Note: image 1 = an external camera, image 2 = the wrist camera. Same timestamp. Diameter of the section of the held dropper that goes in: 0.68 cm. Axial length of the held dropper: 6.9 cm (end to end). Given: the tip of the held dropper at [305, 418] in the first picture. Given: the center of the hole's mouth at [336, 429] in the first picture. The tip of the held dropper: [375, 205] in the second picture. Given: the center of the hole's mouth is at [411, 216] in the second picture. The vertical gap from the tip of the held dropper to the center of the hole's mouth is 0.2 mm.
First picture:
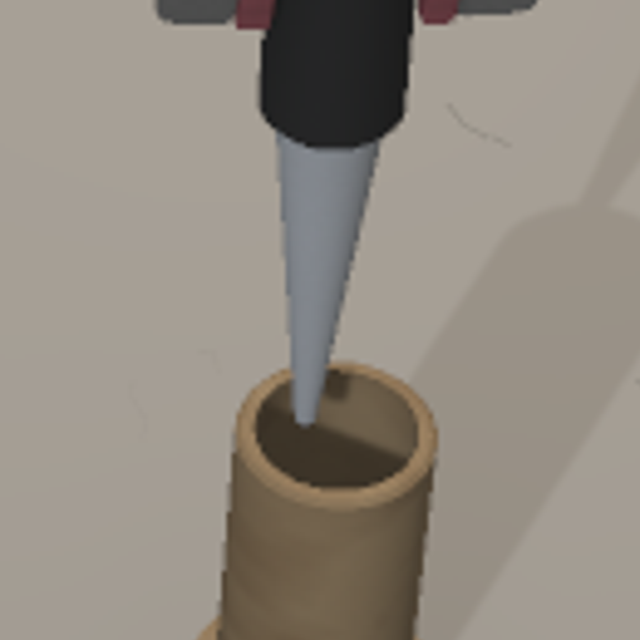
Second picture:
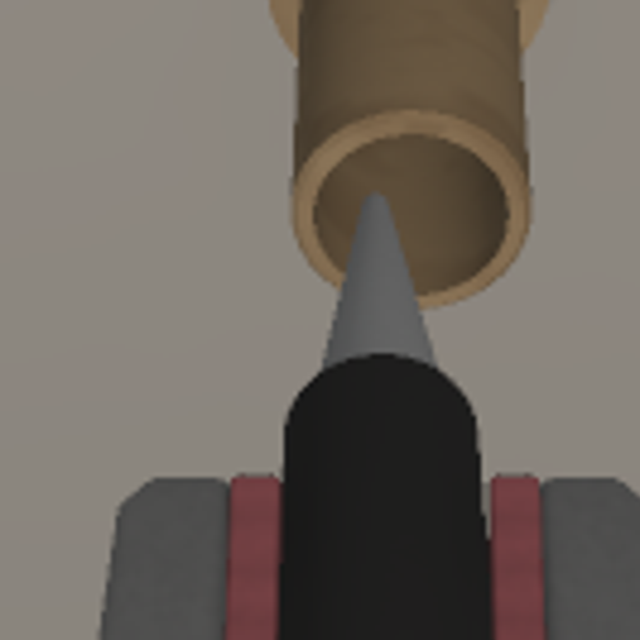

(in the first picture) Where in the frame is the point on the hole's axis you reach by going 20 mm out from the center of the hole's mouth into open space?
[358, 209]

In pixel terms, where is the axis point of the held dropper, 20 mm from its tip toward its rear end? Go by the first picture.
[326, 169]

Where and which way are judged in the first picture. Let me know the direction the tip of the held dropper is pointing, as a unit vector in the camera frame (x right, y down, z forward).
[0.02, 0.74, 0.67]

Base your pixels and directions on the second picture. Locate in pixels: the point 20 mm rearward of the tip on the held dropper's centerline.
[379, 385]

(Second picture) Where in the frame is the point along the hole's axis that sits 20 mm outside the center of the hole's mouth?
[414, 443]

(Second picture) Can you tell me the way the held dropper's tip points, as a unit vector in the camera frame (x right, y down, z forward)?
[-0.01, -0.45, 0.89]

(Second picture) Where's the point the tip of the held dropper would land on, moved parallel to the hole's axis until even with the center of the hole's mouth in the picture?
[375, 202]

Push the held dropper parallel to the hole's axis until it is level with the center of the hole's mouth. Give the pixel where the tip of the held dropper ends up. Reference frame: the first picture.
[305, 420]

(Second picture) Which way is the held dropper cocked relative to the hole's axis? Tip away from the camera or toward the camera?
away

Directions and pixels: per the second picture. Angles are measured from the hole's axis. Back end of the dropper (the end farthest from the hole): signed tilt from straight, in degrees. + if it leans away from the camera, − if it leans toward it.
-8°

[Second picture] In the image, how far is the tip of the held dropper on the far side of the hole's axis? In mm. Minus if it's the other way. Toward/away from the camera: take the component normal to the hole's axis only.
-0.9

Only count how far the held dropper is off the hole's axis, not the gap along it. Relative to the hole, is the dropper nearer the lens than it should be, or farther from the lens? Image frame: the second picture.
Nearer

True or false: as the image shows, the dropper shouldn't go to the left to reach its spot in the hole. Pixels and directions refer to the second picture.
True

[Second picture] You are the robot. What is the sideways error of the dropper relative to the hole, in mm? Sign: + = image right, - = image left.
-1.9 mm
